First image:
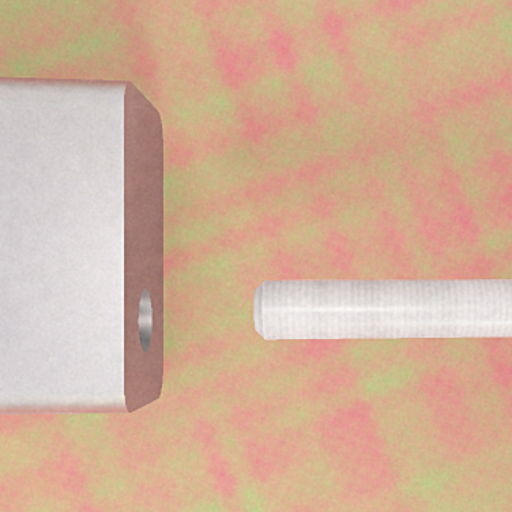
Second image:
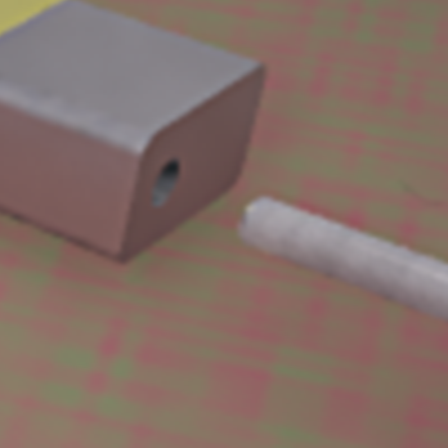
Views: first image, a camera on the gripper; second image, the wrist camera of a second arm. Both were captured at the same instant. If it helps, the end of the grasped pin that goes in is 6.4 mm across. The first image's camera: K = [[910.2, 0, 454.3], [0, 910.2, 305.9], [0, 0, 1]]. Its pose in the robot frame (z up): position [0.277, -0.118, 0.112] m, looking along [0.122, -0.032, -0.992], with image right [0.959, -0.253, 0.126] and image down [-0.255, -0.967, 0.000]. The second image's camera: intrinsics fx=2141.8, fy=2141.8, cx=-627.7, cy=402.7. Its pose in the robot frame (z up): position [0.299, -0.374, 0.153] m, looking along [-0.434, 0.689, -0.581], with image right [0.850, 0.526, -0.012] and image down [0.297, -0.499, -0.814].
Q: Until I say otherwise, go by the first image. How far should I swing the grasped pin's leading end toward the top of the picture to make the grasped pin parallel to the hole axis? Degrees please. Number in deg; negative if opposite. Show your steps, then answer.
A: Leading end at (255, 309)
20 mm back along its center line: (441, 308)
If it were straight, that would be at (441, 309)
The difference has a component of 1.3 px toward the top of the picture
At about 9.11 px/mm, that's 1.3 / 9.11 = 0.1 mm
Its tail end leans asin(0.1 / 20) = 0° that way
Answer: 0

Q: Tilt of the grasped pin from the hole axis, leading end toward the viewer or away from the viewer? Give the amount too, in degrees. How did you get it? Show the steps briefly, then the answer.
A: Leading end at (255, 309)
20 mm back along its center line: (441, 308)
If it were straight, that would be at (441, 309)
The difference has a component of 0.2 px toward the viewer
At about 1.02 px/mm, that's 0.2 / 1.02 = 0.2 mm
Its tail end leans asin(0.2 / 20) = 1° that way, so its leading end points away from the viewer
Answer: Away, 1 deg
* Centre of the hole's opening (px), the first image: (145, 320)
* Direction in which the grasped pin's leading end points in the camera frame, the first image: [-0.99, 0.01, -0.12]
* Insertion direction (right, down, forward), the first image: [-0.99, 0.00, -0.13]
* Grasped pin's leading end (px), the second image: (248, 218)
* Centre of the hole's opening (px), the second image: (165, 182)
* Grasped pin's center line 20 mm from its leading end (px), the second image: (402, 276)
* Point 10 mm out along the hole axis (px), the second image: (237, 210)
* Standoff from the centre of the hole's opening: 11.2 mm
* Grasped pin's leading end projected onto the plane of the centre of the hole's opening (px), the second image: (168, 187)
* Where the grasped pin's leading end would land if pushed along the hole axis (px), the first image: (147, 310)

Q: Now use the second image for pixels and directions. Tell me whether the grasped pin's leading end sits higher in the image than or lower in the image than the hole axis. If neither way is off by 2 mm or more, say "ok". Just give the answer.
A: ok

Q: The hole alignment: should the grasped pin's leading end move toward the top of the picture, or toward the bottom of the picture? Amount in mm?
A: Up, 0.5 mm

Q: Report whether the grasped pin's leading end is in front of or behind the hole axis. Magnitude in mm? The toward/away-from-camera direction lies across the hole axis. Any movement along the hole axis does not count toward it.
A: Behind, 1.5 mm

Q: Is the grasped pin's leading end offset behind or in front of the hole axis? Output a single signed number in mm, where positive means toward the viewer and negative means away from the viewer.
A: -1.5
